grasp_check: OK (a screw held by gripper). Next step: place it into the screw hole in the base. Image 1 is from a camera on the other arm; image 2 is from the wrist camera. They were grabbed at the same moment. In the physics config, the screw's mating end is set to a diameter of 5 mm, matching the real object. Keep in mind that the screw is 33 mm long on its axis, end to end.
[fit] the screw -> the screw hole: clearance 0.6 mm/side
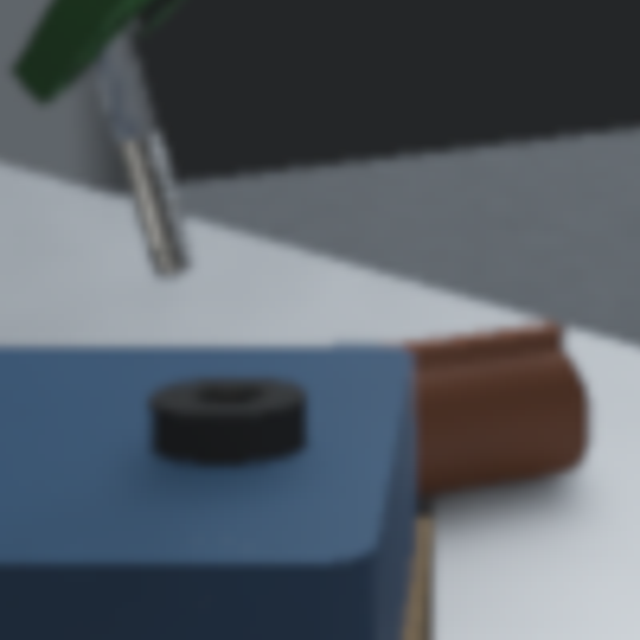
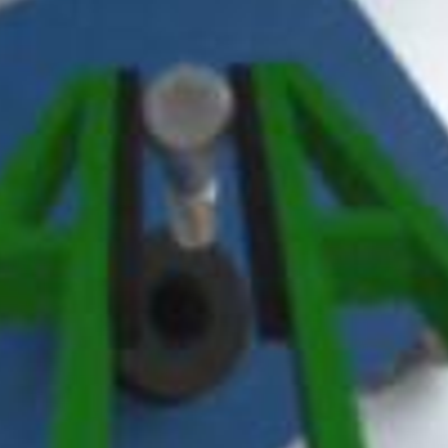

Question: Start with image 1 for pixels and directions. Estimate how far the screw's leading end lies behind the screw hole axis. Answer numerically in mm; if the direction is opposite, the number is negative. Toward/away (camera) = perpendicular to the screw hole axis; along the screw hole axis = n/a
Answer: 1
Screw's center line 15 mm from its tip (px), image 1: [139, 150]
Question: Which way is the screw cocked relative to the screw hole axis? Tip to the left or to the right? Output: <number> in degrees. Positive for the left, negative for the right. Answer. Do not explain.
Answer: -13
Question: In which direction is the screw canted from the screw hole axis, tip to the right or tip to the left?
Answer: Right
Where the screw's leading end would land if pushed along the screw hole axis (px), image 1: [179, 394]
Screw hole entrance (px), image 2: [176, 308]
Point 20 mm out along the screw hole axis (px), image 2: [239, 261]
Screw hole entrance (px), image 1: [227, 394]
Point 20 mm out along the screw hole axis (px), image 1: [221, 218]
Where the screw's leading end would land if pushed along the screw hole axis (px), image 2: [152, 262]
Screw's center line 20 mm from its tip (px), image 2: [189, 161]
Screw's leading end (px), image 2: [193, 225]
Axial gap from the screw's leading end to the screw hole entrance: 14 mm
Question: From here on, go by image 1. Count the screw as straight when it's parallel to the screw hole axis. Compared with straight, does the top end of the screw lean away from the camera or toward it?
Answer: toward
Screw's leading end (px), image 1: [174, 268]
